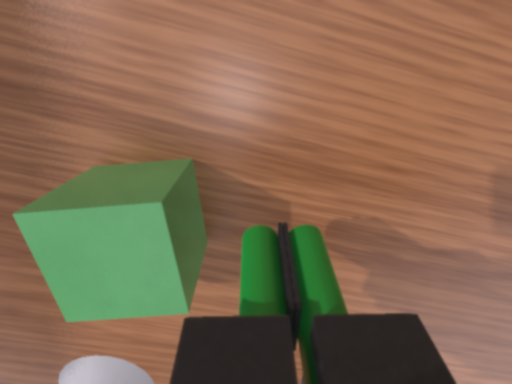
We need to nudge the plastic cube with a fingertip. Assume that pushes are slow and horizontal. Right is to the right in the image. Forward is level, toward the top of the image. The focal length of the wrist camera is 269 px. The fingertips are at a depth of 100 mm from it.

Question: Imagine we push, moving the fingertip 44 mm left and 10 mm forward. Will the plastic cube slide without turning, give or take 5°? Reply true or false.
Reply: false

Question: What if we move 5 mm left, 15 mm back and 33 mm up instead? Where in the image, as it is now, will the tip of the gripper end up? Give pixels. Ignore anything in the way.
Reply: (274, 355)

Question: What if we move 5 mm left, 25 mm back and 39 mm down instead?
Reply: (262, 240)

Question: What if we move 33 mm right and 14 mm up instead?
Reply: (386, 268)

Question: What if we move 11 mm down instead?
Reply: (277, 228)

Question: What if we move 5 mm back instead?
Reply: (280, 255)

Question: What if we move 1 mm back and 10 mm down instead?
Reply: (278, 231)

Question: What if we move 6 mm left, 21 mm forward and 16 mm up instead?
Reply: (268, 213)

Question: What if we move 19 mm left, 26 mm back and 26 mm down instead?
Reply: (234, 257)
